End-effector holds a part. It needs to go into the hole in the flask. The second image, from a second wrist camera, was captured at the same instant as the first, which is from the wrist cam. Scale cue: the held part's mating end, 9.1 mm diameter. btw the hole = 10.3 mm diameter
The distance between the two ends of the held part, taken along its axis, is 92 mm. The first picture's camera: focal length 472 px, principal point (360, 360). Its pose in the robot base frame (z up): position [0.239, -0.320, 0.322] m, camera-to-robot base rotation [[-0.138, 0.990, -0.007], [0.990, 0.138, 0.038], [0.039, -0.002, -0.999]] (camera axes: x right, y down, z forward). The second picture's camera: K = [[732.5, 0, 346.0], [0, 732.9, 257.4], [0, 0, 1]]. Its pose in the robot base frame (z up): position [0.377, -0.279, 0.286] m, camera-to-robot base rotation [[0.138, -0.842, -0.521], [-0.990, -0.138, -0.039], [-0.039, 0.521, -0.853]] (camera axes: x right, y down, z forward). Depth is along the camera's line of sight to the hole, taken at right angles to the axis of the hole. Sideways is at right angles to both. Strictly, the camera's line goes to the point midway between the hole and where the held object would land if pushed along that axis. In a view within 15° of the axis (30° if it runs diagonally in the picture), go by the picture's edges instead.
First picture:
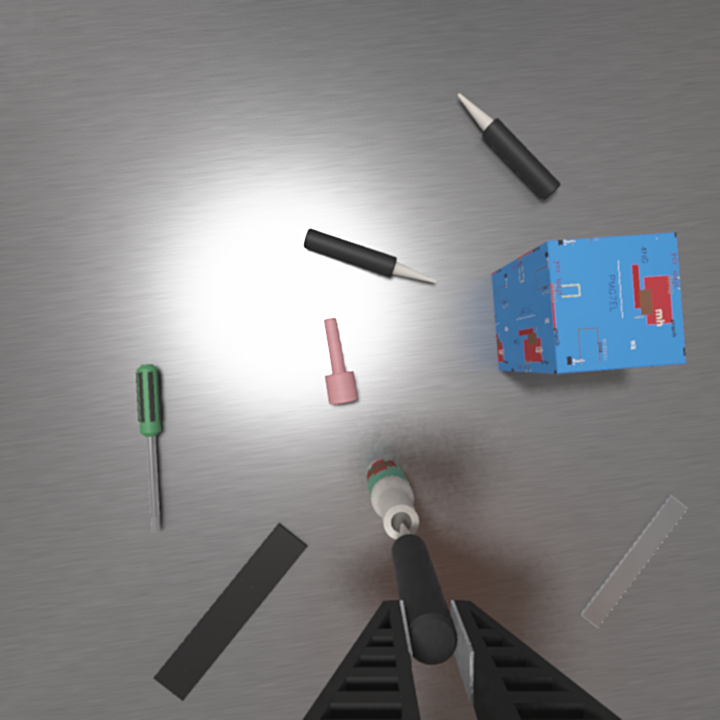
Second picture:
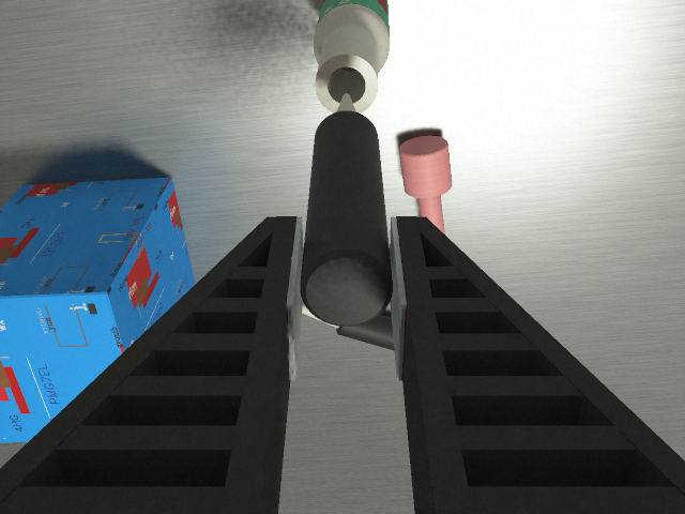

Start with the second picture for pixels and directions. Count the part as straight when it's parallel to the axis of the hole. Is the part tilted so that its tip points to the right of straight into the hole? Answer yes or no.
no
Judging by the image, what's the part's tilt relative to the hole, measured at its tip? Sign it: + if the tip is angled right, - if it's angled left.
-2°
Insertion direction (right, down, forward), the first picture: [-0.04, 0.00, 1.00]
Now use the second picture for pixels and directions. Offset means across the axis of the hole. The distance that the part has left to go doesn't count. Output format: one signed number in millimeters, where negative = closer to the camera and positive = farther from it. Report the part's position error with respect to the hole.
0.7
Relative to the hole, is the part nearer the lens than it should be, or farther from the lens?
Farther
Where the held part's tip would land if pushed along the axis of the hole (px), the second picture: (347, 88)
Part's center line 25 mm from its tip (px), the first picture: (407, 546)
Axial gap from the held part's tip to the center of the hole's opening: 6.4 mm
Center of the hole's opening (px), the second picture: (346, 86)
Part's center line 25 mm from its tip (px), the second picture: (346, 132)
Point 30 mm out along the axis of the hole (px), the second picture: (341, 127)
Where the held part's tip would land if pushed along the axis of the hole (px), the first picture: (400, 520)
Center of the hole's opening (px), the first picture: (401, 522)
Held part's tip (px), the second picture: (346, 96)
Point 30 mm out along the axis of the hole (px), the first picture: (410, 546)
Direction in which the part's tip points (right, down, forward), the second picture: [0.00, -0.52, 0.85]
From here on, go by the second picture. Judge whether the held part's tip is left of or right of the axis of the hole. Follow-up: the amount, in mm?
Right, 0.3 mm
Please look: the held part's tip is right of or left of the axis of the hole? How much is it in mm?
Right, 0.3 mm
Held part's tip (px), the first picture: (402, 525)
